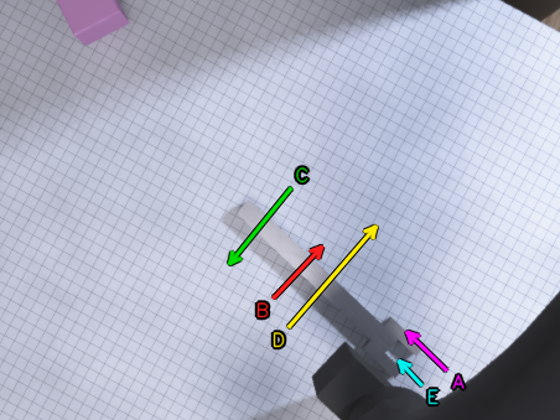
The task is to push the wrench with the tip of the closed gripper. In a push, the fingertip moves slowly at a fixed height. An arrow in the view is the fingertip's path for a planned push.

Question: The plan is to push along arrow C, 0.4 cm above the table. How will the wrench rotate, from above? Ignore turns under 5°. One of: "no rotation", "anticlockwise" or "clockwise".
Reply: anticlockwise
